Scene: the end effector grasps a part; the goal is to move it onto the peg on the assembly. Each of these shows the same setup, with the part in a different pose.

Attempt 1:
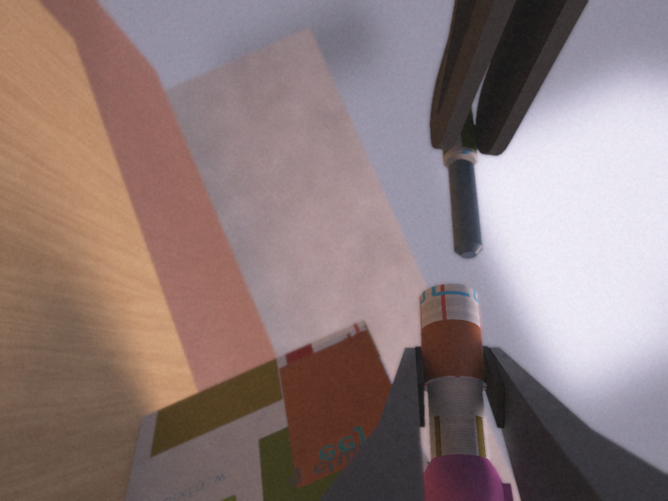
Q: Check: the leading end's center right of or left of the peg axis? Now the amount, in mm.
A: 5.3 mm left
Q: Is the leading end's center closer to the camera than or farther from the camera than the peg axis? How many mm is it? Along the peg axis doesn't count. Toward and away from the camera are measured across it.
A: 3.2 mm farther
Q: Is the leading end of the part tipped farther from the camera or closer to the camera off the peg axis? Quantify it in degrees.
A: 5° farther
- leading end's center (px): [448, 297]
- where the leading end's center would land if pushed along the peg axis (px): [445, 263]
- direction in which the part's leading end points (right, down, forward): [0.05, -0.83, 0.55]

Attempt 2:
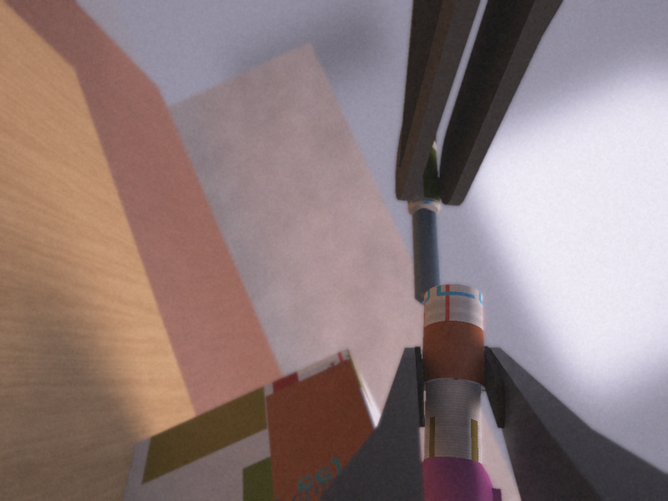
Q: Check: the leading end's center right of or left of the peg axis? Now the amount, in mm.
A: 5.7 mm right
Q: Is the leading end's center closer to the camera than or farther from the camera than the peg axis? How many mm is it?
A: 7.2 mm closer
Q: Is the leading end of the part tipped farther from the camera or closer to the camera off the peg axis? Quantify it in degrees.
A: 3° farther
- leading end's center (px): [453, 296]
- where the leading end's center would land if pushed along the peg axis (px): [452, 289]
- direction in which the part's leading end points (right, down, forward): [0.11, -0.85, 0.51]
